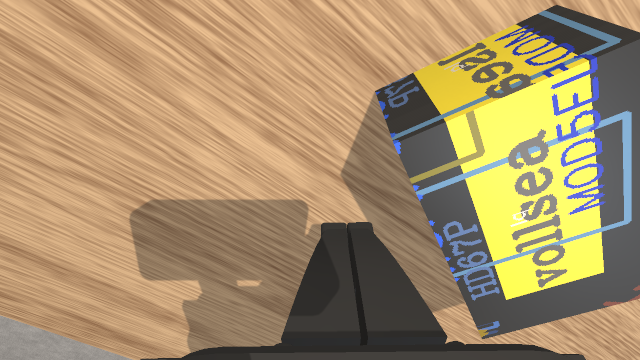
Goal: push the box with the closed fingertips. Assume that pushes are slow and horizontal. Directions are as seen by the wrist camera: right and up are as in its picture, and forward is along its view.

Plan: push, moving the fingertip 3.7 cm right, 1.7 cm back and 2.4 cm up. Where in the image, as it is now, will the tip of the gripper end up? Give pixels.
(472, 162)

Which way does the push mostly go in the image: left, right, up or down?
right

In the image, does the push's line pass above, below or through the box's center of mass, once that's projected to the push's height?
Above it

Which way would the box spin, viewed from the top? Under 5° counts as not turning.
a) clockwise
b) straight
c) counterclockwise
a

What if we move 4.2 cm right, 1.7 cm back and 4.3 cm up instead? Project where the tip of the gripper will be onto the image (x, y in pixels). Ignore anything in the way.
(486, 102)

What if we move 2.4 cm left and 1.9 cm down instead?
(277, 287)
